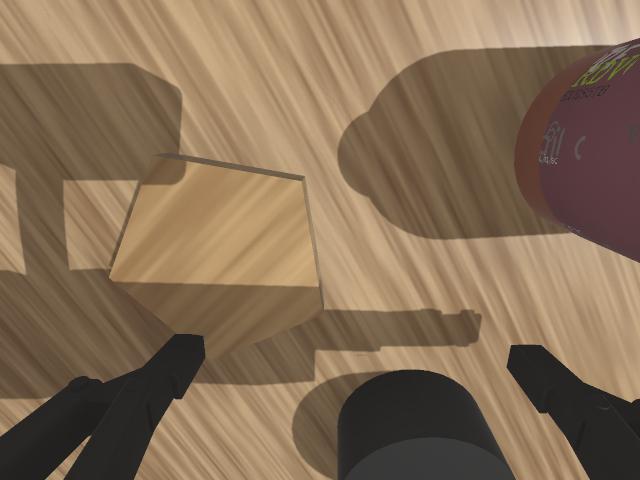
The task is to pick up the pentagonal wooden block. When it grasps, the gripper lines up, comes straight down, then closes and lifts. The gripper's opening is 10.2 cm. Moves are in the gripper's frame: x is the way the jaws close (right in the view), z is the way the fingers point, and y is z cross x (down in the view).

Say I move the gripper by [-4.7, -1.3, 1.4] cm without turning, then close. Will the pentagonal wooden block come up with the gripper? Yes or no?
Yes

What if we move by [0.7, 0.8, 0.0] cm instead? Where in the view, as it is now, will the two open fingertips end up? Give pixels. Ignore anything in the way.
[227, 365] and [525, 375]

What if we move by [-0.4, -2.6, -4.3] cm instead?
[96, 361] and [612, 379]

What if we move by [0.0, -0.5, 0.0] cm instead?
[203, 334] and [510, 343]

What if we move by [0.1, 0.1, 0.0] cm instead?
[209, 347] and [512, 357]

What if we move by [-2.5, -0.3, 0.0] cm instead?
[131, 337] and [431, 346]

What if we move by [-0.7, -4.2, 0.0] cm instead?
[168, 229] and [506, 235]
